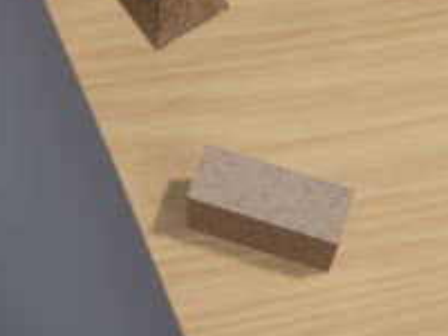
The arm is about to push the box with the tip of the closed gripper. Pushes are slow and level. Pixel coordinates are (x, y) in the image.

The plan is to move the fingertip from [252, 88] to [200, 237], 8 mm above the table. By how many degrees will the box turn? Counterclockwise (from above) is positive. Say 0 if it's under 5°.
47
